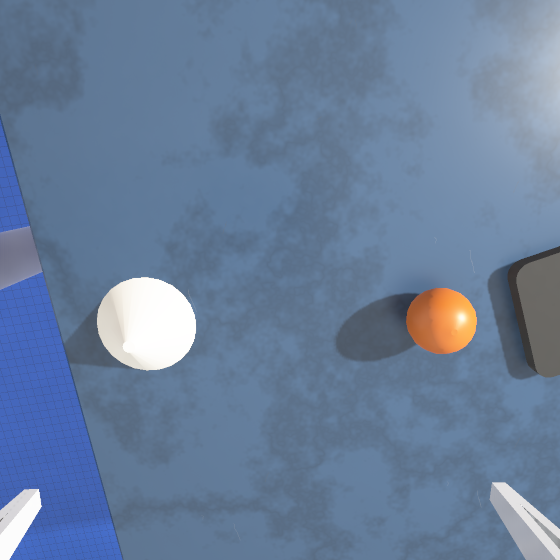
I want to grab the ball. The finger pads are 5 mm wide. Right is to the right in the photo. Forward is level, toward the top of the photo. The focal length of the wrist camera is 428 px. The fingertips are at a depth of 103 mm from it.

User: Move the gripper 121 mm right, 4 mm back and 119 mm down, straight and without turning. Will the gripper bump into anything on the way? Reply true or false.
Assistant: false

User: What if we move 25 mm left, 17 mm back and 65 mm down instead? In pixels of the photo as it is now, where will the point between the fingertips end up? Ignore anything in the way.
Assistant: [205, 412]

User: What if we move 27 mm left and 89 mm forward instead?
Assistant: [122, 96]
